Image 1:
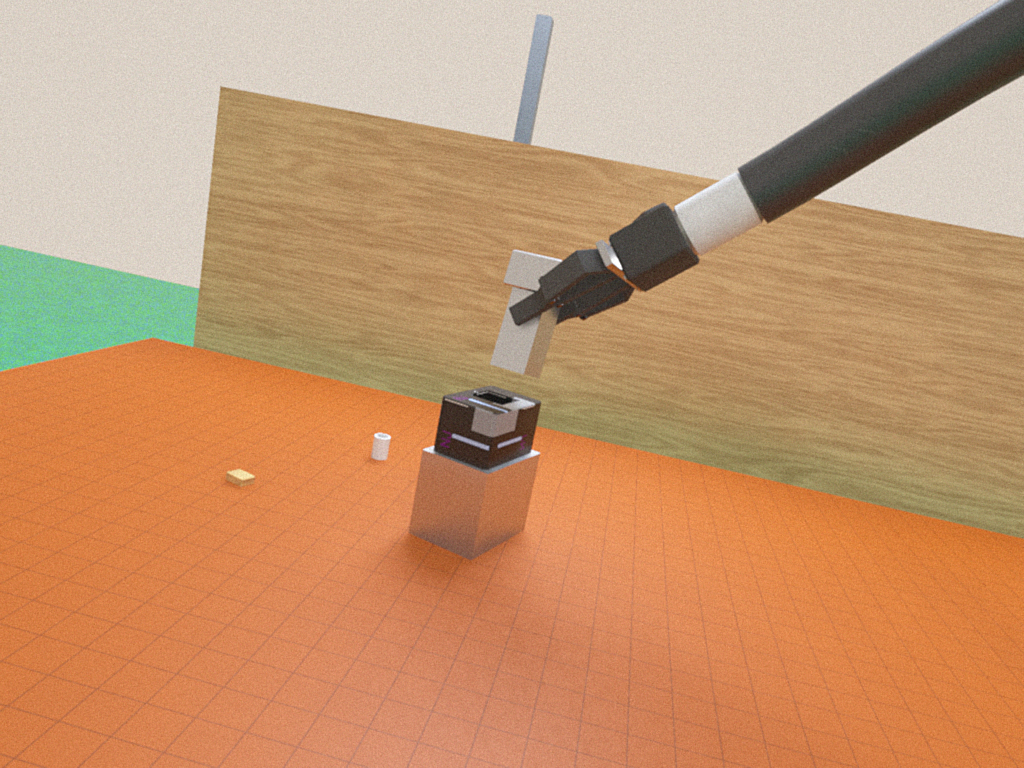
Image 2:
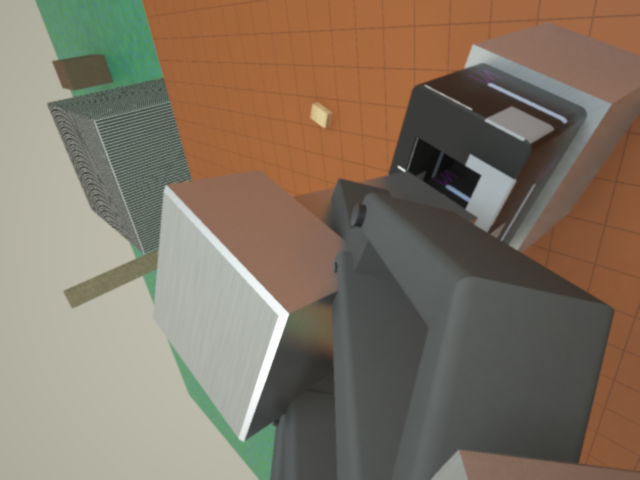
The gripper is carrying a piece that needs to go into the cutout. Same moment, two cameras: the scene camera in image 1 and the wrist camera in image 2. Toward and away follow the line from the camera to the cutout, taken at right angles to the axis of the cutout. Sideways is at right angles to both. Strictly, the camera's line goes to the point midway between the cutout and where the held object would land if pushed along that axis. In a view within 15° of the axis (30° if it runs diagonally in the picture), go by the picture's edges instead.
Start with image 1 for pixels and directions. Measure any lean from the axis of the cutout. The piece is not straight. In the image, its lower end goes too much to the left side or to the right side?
left
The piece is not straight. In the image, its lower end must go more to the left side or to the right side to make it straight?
right
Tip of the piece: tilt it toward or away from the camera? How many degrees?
Away, 11.5°
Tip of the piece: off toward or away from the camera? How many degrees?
Toward, 11.5°
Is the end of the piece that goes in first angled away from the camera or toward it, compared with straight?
toward
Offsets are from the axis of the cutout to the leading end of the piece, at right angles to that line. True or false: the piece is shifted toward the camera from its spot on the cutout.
True
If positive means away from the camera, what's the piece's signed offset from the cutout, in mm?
-6.0 mm
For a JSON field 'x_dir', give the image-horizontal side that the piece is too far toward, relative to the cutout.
right
